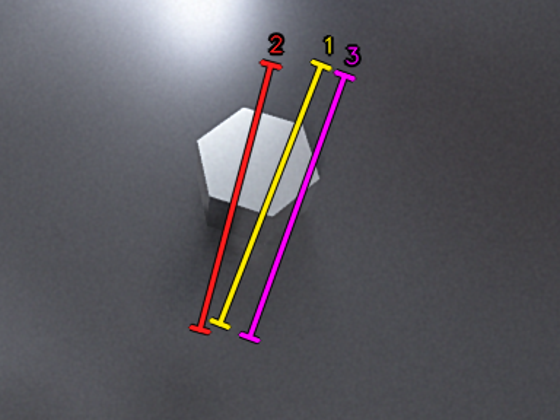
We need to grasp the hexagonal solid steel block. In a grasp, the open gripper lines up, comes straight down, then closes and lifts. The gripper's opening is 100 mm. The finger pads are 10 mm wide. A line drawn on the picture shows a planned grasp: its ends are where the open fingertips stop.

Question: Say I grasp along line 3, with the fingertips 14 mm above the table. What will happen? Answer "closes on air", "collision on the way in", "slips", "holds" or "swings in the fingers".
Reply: slips
